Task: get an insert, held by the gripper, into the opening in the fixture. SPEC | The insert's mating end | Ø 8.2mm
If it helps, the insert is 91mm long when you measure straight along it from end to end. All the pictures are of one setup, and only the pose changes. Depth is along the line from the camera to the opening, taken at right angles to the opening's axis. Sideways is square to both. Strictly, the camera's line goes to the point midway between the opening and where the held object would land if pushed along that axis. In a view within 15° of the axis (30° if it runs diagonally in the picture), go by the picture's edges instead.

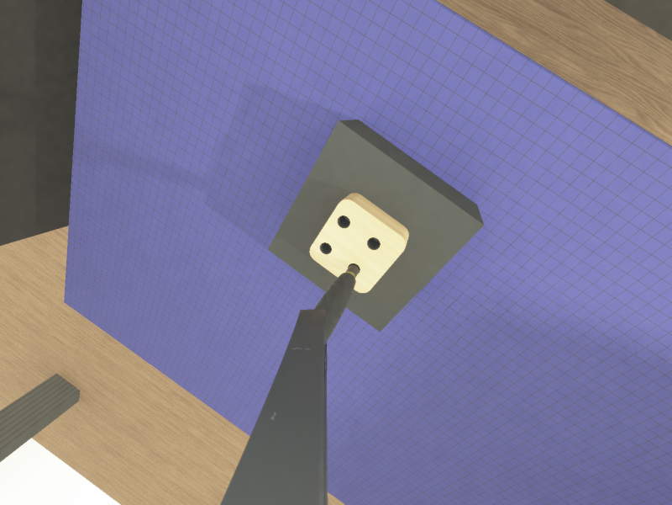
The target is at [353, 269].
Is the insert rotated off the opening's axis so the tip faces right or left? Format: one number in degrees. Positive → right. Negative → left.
0.1
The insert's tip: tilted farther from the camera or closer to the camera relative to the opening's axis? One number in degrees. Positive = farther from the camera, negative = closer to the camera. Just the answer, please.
0.2
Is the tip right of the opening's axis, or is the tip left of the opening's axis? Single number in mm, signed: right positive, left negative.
0.1
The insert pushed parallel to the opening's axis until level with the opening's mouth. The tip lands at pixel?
[353, 269]

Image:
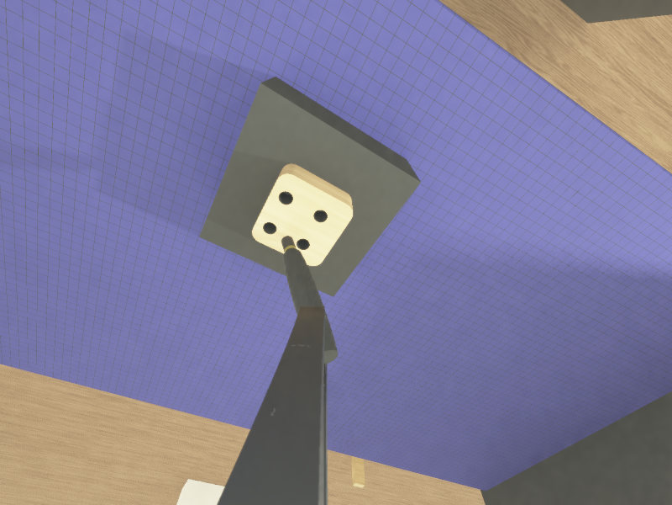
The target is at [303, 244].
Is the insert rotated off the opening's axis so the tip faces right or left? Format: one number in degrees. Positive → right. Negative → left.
-20.2
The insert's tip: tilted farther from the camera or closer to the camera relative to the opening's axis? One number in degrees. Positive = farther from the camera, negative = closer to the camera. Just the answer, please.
-4.4
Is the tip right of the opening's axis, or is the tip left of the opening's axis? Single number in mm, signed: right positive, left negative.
-11.3
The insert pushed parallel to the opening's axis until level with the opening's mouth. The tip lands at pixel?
[287, 237]

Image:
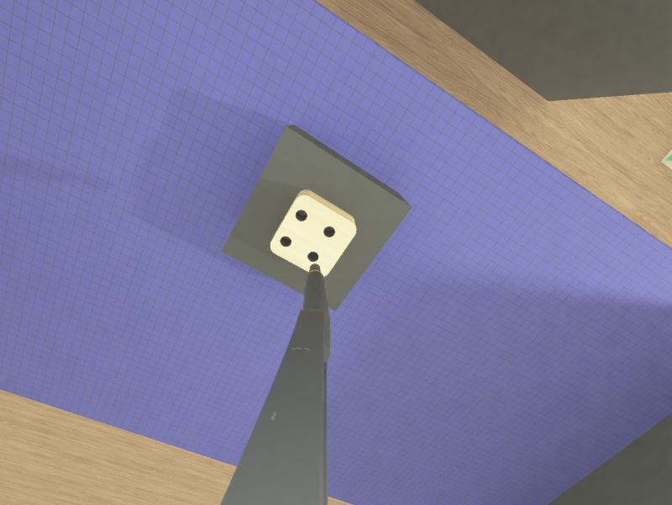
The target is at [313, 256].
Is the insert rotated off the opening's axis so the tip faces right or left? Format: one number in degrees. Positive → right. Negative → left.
-3.2
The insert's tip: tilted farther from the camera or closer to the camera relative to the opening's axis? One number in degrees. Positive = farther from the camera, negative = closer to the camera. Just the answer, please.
0.6
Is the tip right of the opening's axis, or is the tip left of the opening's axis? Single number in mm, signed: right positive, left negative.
2.5
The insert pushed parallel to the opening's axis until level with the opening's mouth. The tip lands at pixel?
[316, 253]

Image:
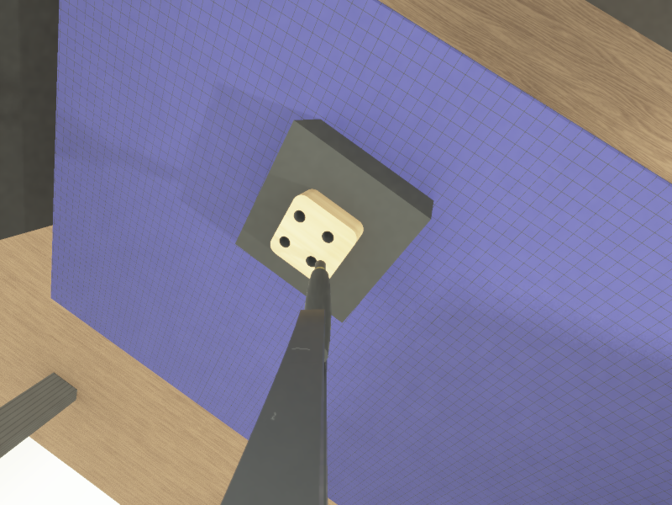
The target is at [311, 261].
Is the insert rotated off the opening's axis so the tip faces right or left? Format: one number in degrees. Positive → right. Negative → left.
-15.8
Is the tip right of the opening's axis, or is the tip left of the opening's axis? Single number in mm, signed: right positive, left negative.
6.6
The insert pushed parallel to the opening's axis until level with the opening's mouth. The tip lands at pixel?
[323, 261]
